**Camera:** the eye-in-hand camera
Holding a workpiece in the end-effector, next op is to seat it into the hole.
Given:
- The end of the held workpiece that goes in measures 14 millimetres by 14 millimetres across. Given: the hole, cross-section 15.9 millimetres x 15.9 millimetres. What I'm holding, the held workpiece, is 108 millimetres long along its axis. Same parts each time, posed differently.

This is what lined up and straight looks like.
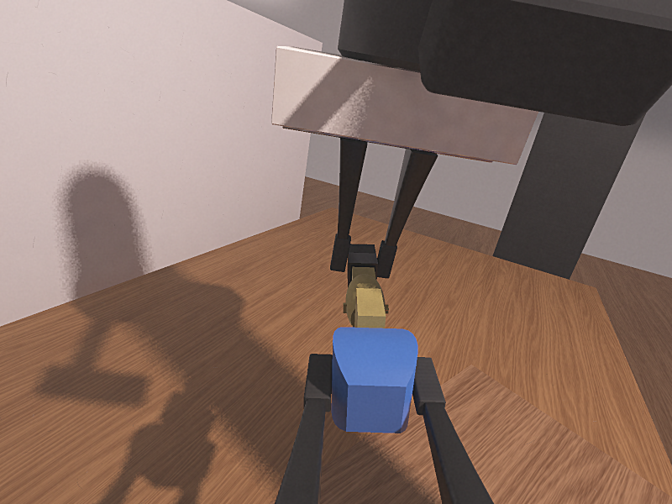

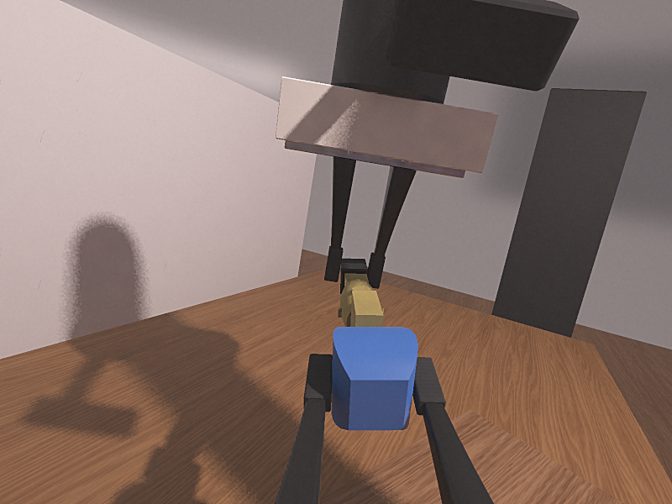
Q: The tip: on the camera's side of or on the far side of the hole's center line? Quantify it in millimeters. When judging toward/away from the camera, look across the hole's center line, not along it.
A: 4 mm to the camera's side
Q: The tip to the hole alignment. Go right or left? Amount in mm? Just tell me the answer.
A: 1 mm left
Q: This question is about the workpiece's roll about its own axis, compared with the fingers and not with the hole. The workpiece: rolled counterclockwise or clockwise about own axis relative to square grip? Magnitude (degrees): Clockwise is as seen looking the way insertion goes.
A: 0°
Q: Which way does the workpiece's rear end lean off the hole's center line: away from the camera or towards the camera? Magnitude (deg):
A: 9° away
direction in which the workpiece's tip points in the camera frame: [-0.03, -0.34, 0.94]
